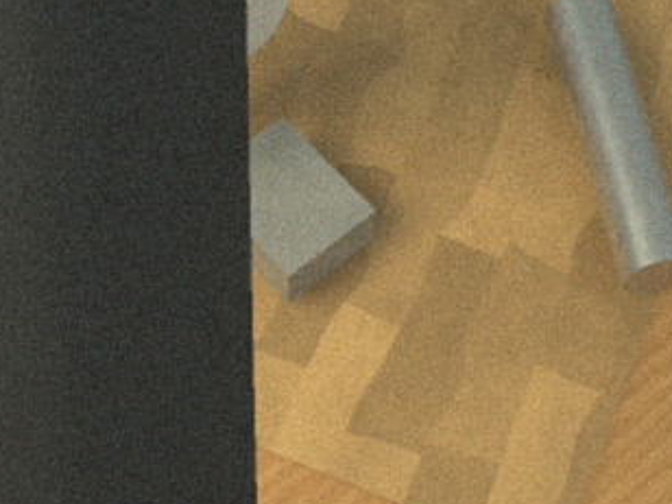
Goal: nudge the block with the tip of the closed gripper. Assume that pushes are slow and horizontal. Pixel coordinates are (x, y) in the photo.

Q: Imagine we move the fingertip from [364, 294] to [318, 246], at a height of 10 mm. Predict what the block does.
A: It slides along with almost no turn.
